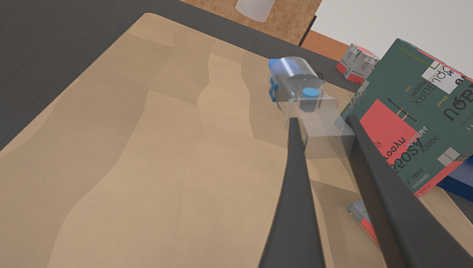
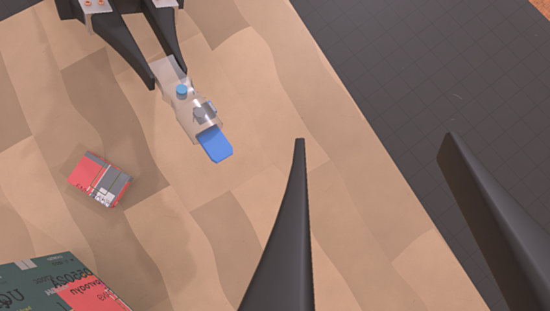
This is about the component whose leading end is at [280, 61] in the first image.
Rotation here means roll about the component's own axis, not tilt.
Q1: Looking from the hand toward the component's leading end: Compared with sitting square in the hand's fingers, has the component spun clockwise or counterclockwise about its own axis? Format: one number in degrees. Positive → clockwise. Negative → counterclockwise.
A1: +6.6
